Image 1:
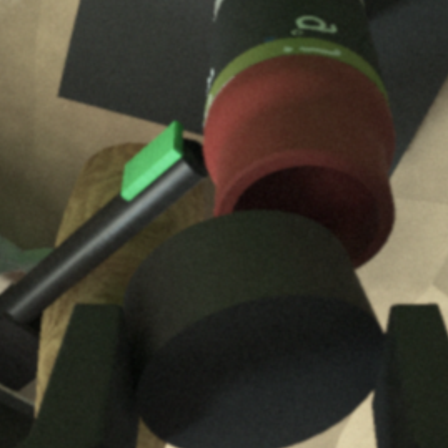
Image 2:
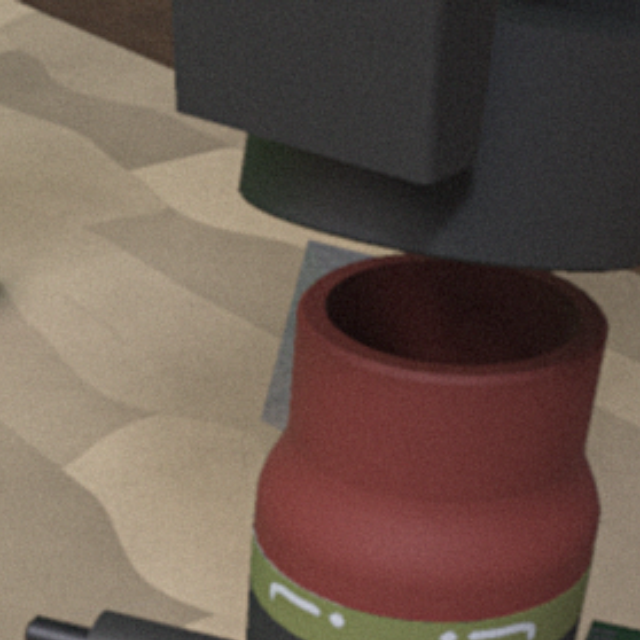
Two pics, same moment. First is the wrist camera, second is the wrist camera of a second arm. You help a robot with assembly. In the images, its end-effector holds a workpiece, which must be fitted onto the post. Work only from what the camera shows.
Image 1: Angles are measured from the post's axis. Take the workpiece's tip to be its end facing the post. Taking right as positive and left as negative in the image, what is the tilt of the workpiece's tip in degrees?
-13°

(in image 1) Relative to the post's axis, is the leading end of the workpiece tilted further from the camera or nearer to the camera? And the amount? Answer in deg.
1° further

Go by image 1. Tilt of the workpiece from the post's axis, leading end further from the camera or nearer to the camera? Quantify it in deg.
1° further

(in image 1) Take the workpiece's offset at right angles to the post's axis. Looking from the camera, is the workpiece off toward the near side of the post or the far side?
Far side

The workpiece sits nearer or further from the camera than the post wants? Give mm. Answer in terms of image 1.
Further, 3.5 mm.
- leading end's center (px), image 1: [239, 299]
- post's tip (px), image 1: [305, 223]
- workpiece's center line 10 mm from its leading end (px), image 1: [255, 354]
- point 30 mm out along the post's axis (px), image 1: [316, 397]
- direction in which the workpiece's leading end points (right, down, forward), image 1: [-0.23, -0.58, 0.78]
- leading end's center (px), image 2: [441, 222]
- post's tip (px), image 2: [451, 309]
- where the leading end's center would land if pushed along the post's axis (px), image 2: [424, 358]
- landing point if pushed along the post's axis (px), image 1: [240, 242]
